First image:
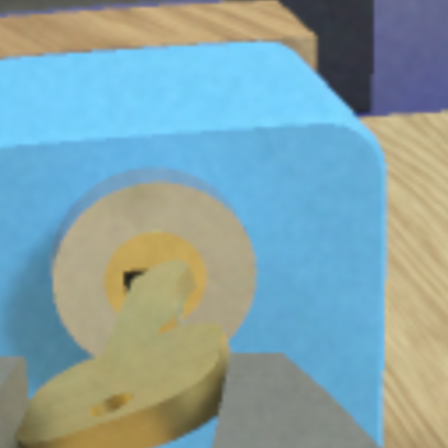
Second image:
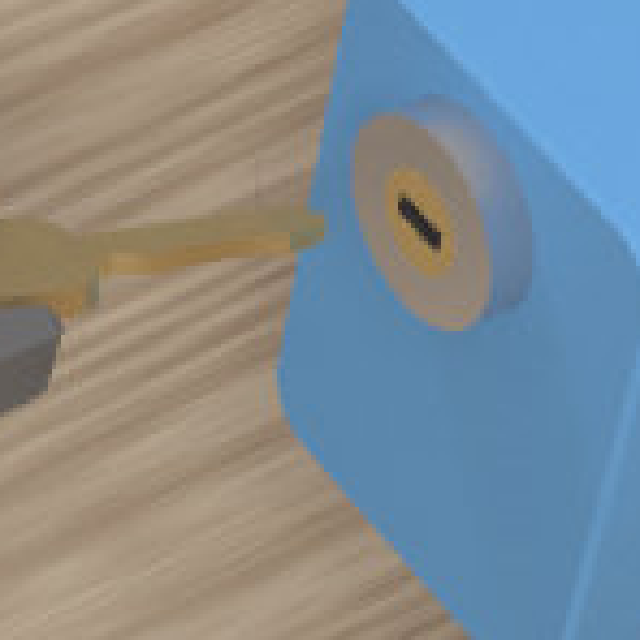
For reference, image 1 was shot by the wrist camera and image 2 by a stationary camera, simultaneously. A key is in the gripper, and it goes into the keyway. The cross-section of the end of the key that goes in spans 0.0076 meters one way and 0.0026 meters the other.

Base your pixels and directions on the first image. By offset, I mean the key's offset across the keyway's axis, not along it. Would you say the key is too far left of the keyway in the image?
No
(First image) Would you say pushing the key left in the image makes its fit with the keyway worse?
No
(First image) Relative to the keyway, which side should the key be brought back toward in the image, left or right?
Left
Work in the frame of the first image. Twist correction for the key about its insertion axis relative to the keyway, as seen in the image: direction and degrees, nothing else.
clockwise 19°
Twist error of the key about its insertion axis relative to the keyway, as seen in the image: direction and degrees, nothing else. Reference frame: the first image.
counterclockwise 19°
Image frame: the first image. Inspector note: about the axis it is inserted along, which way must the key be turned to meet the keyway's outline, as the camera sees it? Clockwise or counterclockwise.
clockwise
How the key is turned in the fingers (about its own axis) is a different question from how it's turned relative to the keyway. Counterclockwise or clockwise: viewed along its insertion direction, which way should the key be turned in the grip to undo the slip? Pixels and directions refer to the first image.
It should be turned clockwise in the grip.
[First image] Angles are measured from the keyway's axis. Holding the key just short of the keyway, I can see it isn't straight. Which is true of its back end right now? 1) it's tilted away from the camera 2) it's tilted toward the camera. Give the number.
2
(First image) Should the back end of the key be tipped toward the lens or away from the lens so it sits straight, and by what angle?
Away from the lens, 8°
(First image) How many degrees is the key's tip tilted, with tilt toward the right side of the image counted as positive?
10°
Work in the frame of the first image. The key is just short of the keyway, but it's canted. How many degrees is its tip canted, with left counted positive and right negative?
-10°
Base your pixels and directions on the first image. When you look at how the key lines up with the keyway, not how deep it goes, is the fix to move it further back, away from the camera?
Yes
